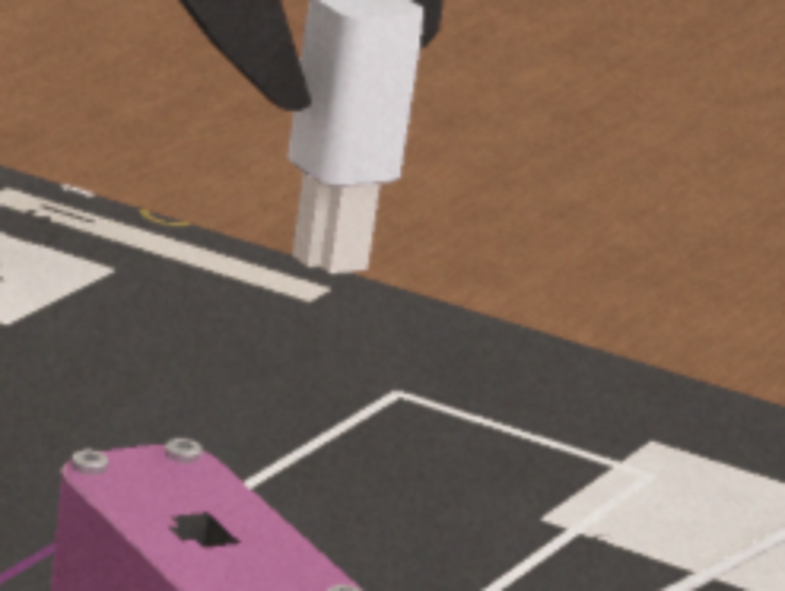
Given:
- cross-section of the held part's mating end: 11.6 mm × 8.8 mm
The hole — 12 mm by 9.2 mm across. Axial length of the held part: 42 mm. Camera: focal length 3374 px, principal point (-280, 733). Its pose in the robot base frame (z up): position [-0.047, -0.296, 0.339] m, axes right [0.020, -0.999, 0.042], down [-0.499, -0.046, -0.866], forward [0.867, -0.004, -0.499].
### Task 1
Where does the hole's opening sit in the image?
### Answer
(205, 530)

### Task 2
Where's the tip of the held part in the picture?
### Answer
(330, 259)

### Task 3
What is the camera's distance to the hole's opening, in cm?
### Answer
55.6 cm

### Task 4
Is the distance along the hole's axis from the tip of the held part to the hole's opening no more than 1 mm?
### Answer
no

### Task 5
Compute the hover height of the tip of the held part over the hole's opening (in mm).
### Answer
44.1

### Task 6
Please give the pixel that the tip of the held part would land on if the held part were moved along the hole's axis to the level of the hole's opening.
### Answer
(295, 509)

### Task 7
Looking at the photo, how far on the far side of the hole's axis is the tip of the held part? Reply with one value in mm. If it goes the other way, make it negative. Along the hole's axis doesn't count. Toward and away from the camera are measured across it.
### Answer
11.9

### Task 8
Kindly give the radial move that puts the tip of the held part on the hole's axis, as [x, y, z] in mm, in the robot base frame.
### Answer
[-9.3, 15.8, 0.0]

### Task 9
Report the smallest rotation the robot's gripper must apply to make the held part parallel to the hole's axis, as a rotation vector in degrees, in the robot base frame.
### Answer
[0, 0, 0]

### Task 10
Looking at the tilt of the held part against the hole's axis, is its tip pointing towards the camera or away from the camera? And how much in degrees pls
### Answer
0°

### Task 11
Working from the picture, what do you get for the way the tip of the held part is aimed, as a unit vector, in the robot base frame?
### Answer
[0.00, 0.00, -1.00]

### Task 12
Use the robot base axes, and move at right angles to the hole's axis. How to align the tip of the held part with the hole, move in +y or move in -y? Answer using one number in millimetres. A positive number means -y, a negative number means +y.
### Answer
-15.8

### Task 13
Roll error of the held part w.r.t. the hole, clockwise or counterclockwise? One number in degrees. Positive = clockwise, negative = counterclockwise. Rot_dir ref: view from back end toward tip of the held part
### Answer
0

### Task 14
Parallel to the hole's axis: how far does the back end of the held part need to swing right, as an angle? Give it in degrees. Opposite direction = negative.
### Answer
0

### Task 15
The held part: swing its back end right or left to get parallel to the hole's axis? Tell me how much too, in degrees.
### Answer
0°
